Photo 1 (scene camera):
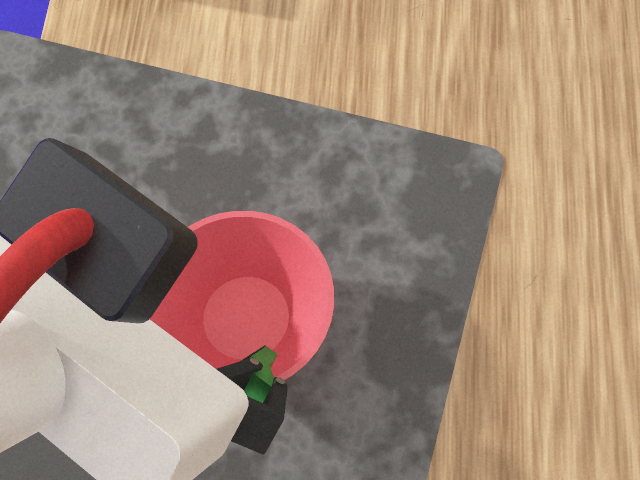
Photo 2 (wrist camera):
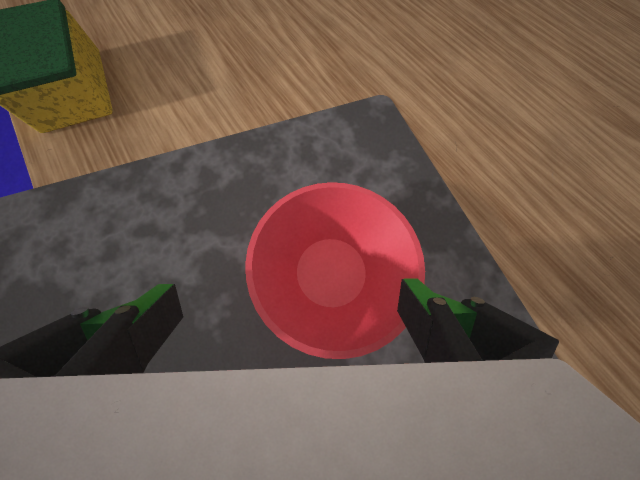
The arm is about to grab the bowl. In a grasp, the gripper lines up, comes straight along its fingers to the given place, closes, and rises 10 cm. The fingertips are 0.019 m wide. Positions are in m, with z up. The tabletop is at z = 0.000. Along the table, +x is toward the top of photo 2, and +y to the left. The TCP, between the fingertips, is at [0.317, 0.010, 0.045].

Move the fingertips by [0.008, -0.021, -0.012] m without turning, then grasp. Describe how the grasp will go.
It's held firmly, and lifts cleanly.
